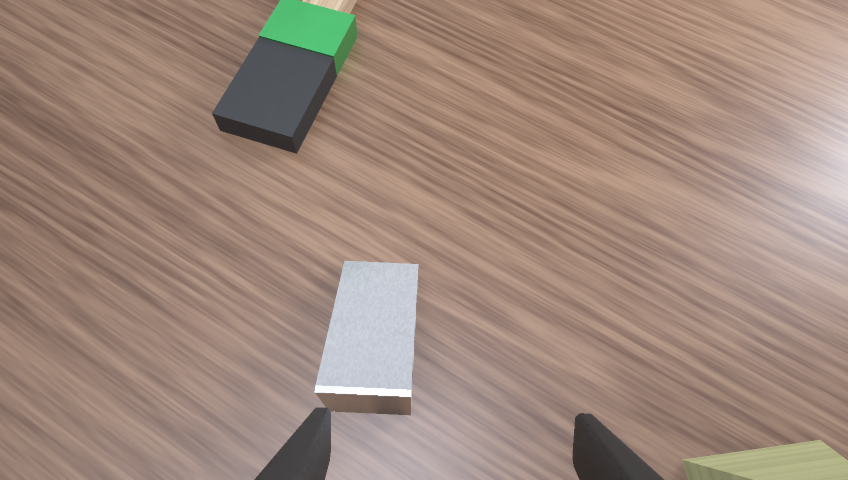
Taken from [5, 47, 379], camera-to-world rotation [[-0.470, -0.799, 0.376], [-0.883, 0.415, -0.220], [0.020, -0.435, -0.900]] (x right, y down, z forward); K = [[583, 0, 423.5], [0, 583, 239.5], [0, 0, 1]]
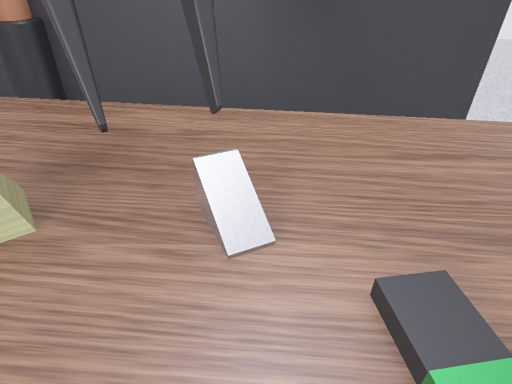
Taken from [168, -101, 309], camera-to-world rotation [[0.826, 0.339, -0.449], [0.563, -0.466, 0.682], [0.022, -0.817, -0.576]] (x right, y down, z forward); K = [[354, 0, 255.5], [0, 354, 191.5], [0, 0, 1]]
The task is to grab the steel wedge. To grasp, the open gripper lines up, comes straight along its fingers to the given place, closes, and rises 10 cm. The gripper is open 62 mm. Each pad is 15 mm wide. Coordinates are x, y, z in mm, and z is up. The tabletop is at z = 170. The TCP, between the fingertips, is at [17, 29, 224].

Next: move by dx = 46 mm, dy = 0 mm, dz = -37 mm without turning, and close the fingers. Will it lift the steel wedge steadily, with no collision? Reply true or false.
true

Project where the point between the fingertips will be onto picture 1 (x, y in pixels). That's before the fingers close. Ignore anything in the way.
[379, 324]

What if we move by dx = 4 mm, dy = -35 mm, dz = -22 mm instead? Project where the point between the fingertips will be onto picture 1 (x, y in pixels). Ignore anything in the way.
[541, 377]
